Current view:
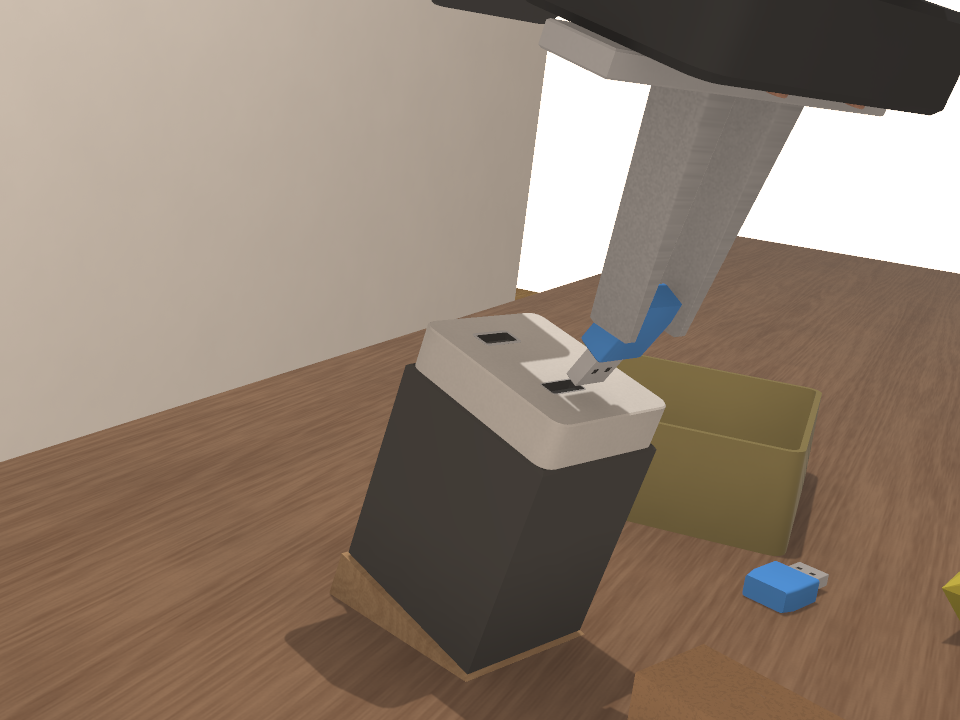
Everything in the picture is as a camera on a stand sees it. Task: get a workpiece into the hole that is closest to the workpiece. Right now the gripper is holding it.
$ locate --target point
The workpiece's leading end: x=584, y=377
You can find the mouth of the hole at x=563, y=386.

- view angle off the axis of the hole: 66°
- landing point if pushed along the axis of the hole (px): x=579, y=392
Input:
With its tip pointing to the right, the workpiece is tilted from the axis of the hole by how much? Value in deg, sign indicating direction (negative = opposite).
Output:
-16
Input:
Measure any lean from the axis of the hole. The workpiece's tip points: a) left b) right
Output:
a
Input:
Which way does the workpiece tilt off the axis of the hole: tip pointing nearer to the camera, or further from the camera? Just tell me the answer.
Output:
further
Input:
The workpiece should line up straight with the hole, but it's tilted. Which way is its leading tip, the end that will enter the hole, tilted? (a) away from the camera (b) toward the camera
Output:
a
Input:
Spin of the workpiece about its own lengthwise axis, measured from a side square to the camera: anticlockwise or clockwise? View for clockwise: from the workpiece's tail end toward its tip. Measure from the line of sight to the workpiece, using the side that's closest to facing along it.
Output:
clockwise
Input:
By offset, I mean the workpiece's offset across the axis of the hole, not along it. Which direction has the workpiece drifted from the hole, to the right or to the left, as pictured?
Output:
It has drifted to the right.
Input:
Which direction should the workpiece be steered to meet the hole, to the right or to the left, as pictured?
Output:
It should be steered to the left.
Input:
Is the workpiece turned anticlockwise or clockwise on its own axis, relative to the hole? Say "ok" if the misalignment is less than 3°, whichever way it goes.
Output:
ok
